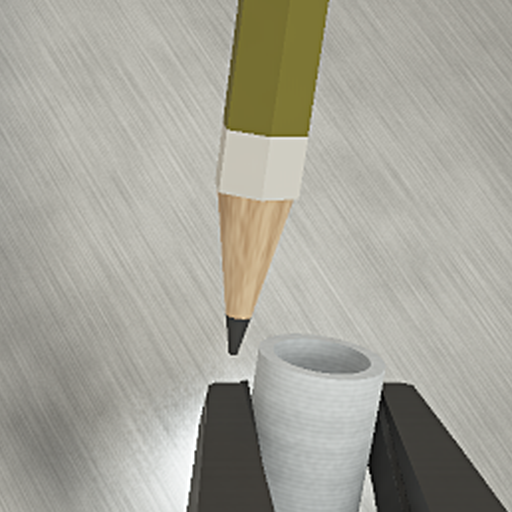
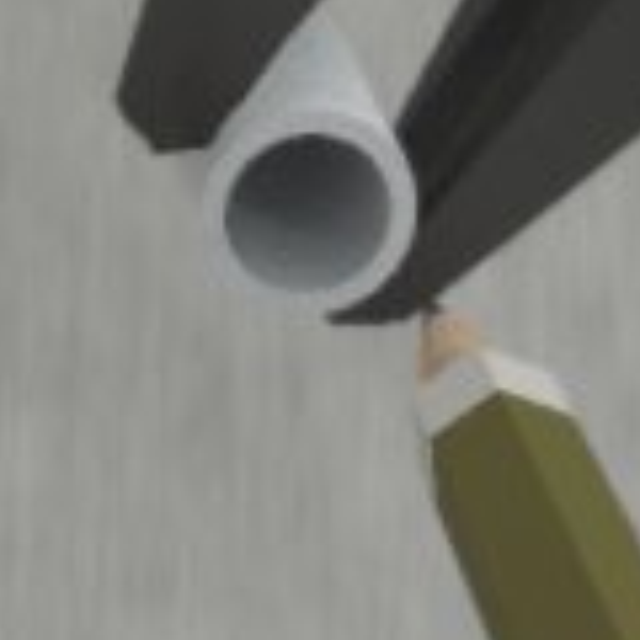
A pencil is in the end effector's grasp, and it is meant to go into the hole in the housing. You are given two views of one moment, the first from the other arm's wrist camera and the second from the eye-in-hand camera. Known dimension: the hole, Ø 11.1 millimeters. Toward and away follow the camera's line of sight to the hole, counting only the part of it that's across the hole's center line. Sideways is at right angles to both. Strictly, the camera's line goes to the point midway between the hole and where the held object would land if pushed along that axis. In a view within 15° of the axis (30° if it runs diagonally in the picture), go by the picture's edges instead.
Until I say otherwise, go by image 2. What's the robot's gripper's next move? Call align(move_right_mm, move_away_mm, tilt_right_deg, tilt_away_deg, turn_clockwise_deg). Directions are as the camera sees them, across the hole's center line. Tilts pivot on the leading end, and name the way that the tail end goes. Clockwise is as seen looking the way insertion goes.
align(-5.0, -9.6, 0, 0, 0)
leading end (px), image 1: (233, 353)
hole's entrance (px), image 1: (321, 355)
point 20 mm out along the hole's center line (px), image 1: (349, 188)
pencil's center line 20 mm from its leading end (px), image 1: (256, 184)
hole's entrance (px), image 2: (308, 214)
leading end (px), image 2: (431, 307)
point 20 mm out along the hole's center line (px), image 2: (351, 323)
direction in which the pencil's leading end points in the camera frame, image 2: [-0.01, -0.45, 0.89]
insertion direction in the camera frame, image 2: [-0.01, -0.45, 0.89]
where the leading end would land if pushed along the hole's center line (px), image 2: (430, 306)
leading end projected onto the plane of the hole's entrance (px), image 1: (232, 355)
